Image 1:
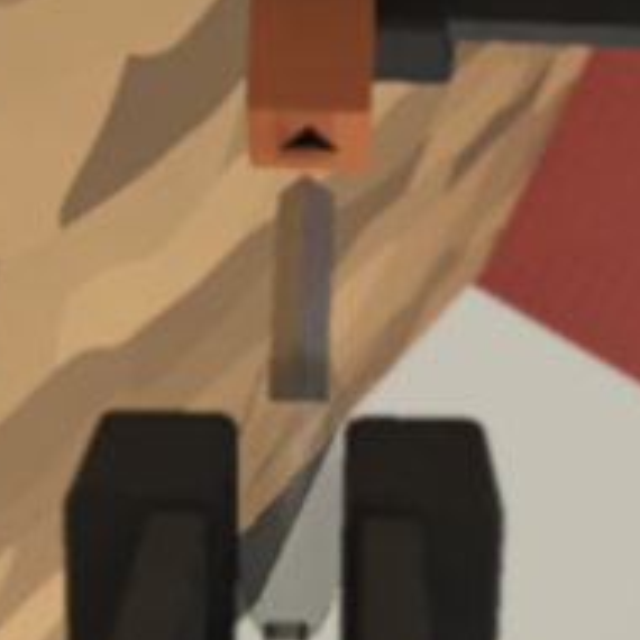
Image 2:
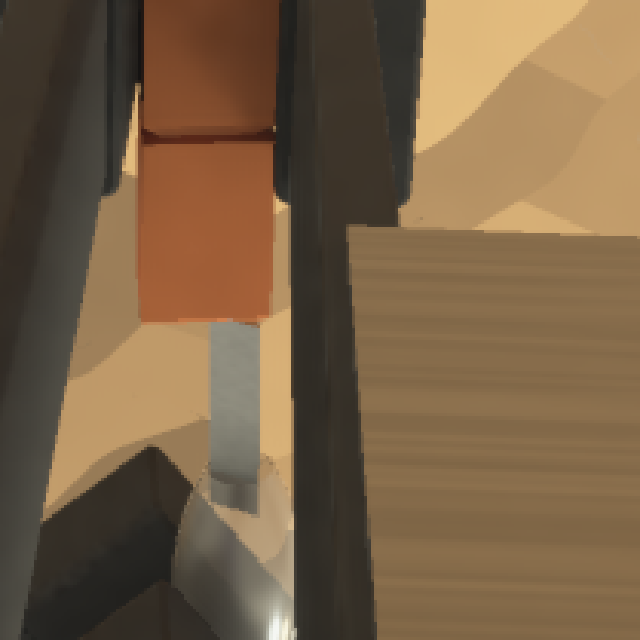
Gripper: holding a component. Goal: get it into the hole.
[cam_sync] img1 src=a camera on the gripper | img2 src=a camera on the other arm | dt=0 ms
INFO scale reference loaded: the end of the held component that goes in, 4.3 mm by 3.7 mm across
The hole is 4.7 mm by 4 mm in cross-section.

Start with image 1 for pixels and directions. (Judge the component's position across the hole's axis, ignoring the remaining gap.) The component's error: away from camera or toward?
Away from the camera.
